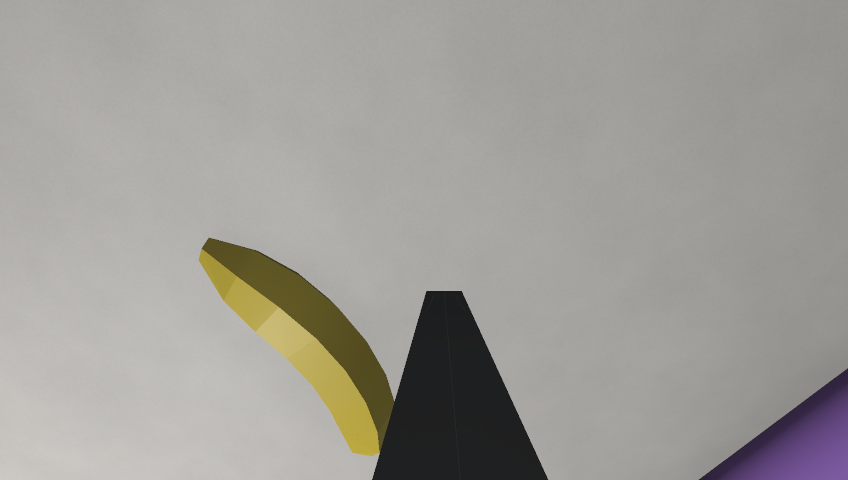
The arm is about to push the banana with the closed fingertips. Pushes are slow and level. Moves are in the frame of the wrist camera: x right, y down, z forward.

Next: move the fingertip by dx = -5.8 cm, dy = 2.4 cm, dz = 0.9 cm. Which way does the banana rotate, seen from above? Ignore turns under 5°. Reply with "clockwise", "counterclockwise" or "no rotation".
counterclockwise

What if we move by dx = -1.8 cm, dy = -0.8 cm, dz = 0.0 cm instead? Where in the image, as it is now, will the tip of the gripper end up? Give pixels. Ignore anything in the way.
(394, 276)
